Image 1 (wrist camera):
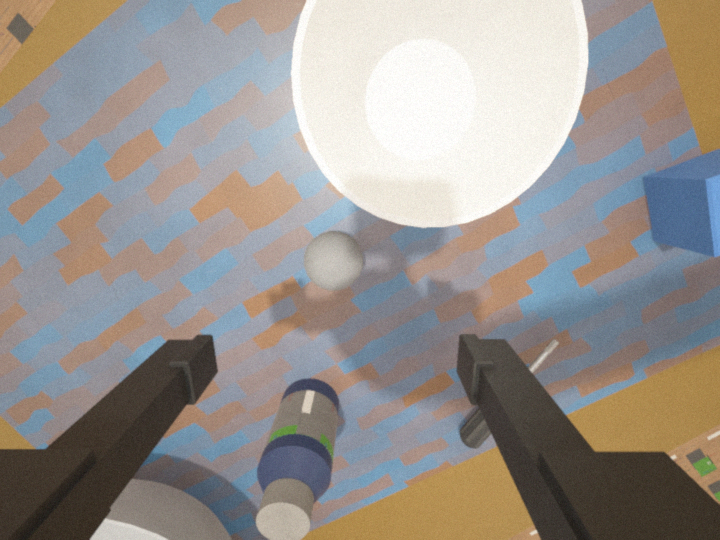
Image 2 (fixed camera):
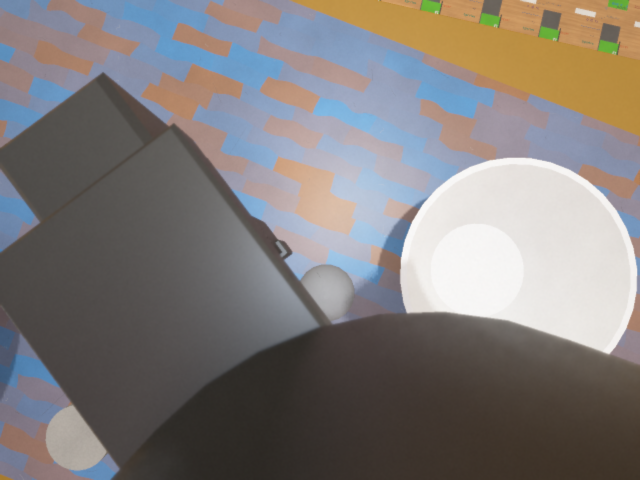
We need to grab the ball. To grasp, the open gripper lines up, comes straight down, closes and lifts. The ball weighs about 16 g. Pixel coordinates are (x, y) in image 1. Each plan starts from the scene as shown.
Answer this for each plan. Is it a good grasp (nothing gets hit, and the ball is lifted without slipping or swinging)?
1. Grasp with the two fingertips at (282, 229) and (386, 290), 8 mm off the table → Yes.
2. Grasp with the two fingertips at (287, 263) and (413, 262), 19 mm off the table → Yes.
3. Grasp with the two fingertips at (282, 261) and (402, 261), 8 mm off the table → Yes.
